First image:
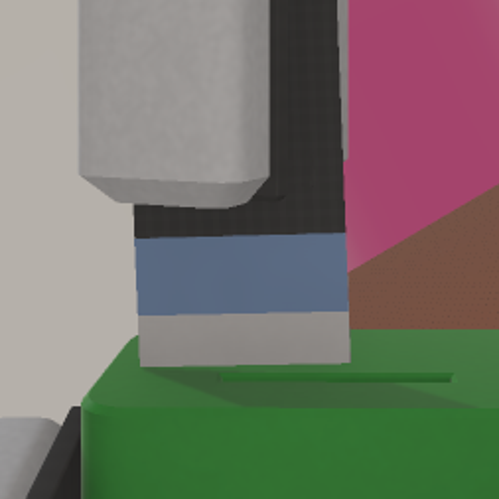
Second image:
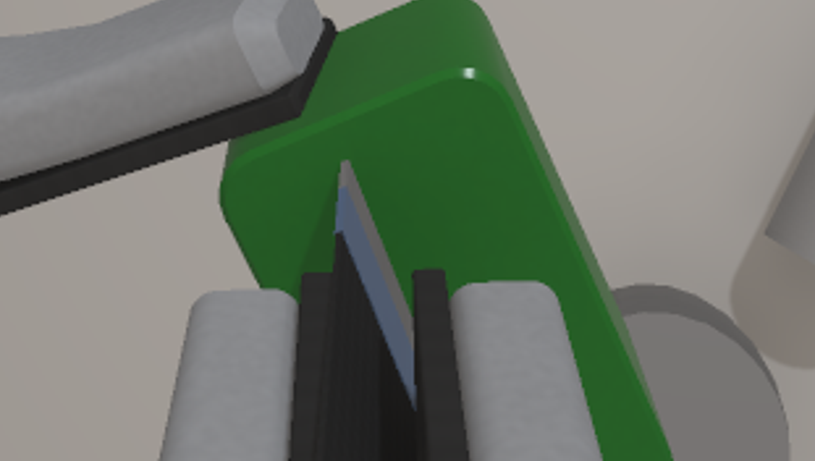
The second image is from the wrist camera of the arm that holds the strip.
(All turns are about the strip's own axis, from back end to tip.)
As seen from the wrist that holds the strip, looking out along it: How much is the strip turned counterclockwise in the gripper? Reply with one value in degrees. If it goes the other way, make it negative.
19
